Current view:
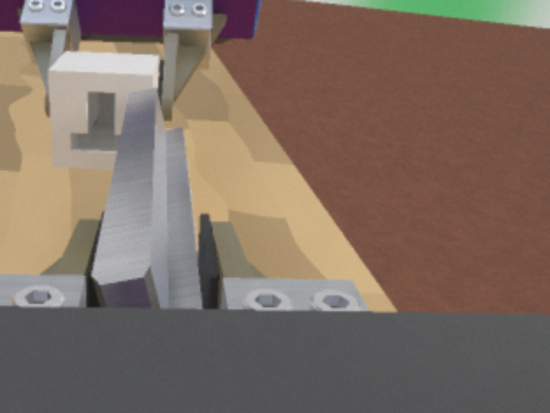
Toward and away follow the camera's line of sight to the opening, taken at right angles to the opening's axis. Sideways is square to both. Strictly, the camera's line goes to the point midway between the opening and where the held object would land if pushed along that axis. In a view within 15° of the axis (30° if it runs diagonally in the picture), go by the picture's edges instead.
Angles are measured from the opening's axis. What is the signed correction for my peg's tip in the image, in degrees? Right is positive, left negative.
3°
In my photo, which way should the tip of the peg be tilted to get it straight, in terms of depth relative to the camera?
Toward the camera
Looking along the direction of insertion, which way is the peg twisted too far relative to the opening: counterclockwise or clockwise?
counterclockwise
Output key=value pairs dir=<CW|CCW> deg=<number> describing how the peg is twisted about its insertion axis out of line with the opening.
dir=CCW deg=13
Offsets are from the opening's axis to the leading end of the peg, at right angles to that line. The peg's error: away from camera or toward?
Toward the camera.
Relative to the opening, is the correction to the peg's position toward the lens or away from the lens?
Away from the lens
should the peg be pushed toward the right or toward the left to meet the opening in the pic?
toward the left
